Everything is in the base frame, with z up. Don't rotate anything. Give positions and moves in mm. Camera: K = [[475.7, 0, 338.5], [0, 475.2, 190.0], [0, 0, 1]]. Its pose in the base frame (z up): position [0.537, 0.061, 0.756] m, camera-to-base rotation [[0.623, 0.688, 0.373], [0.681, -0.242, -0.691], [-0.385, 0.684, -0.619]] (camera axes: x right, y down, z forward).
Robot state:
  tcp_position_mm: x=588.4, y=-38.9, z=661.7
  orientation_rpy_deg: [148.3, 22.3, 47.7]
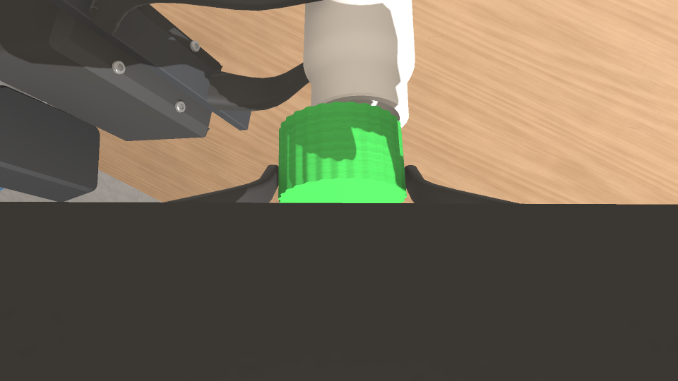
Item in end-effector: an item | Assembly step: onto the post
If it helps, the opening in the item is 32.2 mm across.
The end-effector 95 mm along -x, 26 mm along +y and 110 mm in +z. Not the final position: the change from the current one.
x=-95.0, y=26.0, z=110.0
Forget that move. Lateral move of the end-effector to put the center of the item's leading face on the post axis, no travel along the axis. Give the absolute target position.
x=592.2, y=-34.7, z=659.4
